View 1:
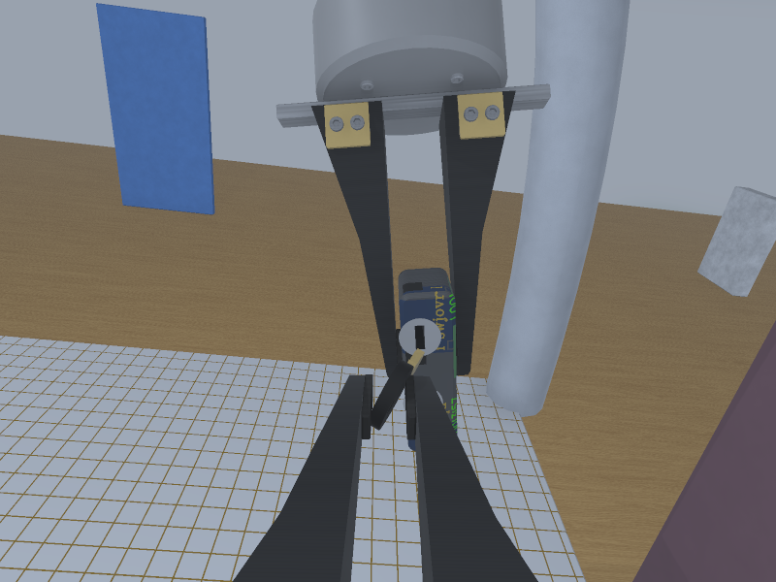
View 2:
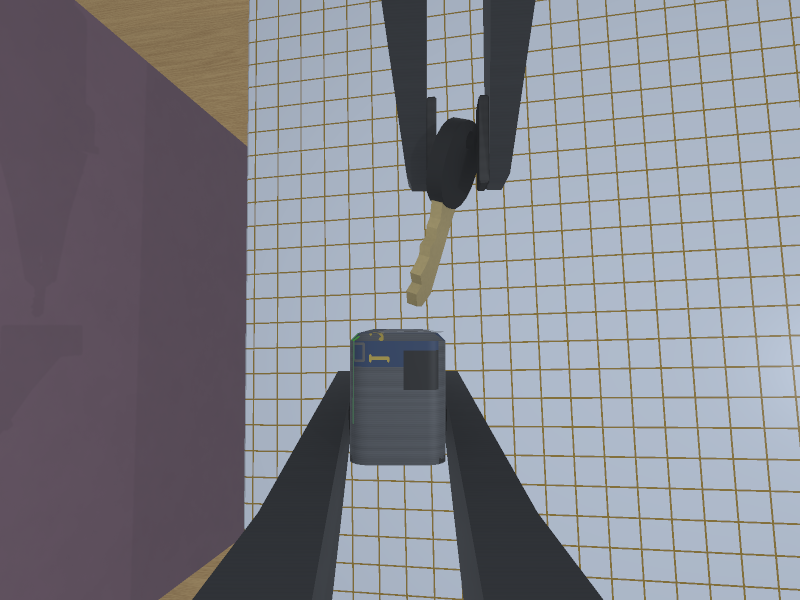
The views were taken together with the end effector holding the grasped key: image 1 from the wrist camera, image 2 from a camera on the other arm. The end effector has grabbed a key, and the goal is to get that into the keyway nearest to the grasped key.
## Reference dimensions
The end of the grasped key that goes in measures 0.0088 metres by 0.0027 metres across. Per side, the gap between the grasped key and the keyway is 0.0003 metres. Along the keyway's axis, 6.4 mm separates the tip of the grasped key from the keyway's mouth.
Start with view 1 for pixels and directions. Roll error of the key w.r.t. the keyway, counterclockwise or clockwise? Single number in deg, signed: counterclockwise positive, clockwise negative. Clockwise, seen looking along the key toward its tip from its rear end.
-27
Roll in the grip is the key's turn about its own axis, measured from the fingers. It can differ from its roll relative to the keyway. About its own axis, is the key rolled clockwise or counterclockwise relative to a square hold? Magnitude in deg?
clockwise, 24 degrees
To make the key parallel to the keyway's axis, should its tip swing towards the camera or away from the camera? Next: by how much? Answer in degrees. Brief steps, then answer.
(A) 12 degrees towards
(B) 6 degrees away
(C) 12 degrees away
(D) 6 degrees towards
Tip at (418, 356)
30 mm back along its center line: (394, 390)
If it were straight, that would be at (423, 410)
The difference has a component of 19.1 px towards the camera
At about 2.98 px/mm, that's 19.1 / 2.98 = 6.4 mm
Its rear end leans asin(6.4 / 30) = 12° that way, so its tip points away from the camera
Answer: A
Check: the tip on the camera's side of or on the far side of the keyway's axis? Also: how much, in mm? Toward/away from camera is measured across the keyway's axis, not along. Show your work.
View 1: tip at (418, 356), keyway at (419, 337)
View 2: tip at (414, 304), keyway at (410, 331)
Let g be the gap along the axis, d the offset away from view 1's camera, and s the offset to the right in view 1
s ≈ -1.1 mm
In view 1 it looks 6.4 mm out along the axis: 0.47 g + 0.88 d + 0.01 s = 6.4
In view 2 it looks 6.4 mm out along the axis: 1.0 g + 0.02 d = 6.4
Solving: g = 6.3 mm, d = 3.9 mm
Answer: far side, 3.9 mm
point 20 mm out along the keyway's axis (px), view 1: (423, 367)
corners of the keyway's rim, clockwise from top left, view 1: (414, 325), (424, 325), (425, 349), (415, 349)
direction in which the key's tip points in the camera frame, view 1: [0.29, -0.20, 0.94]
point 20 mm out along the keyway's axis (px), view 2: (410, 244)
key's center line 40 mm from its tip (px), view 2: (463, 133)
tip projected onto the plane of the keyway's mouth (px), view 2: (414, 331)
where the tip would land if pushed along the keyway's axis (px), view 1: (417, 347)
